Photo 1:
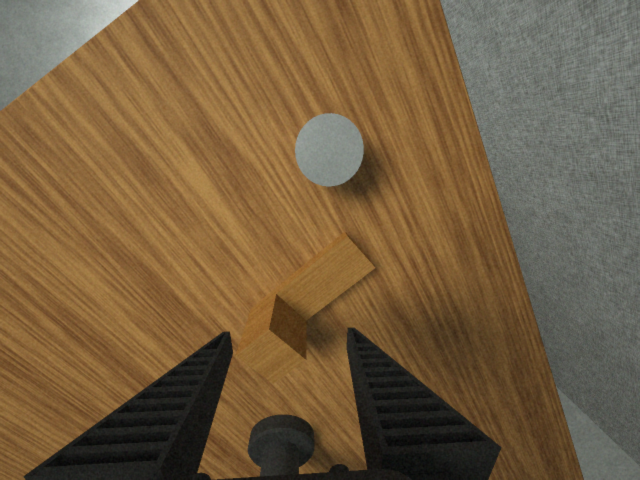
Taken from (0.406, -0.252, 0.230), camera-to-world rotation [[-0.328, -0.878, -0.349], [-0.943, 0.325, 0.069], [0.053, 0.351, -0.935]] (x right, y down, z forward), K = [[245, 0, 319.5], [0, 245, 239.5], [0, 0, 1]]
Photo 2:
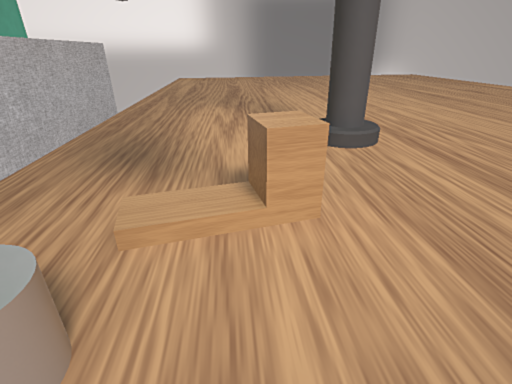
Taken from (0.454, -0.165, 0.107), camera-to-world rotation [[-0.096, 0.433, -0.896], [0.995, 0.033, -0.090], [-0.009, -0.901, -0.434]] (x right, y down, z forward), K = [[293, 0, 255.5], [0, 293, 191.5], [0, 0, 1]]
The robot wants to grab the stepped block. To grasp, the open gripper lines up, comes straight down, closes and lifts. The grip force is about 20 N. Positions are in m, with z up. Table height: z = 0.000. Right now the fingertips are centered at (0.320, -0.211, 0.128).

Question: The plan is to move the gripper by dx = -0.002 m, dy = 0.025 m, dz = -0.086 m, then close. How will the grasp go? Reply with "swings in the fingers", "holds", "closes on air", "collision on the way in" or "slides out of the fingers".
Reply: closes on air

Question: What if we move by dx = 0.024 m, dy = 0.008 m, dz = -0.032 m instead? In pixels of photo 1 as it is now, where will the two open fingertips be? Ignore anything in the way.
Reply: (215, 277) and (314, 275)

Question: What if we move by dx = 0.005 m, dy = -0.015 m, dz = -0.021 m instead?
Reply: (261, 302) and (362, 299)

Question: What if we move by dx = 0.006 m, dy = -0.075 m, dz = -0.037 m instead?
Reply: (353, 256) and (446, 254)

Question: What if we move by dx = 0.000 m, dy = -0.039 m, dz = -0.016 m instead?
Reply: (303, 300) and (406, 297)
